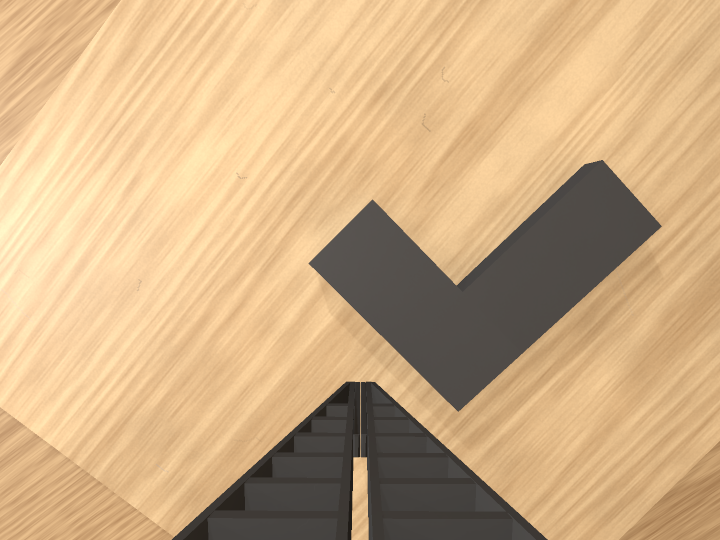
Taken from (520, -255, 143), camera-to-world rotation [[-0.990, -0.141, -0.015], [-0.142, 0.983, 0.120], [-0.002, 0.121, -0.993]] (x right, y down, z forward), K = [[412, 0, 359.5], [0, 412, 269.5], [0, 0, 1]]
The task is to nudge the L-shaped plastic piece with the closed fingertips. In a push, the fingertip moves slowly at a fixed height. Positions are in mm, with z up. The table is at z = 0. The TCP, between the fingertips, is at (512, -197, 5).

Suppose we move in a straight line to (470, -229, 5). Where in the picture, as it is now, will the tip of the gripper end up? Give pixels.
(495, 317)

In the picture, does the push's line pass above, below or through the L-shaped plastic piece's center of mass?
Below it

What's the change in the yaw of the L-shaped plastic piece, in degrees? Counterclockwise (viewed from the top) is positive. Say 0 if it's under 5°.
22
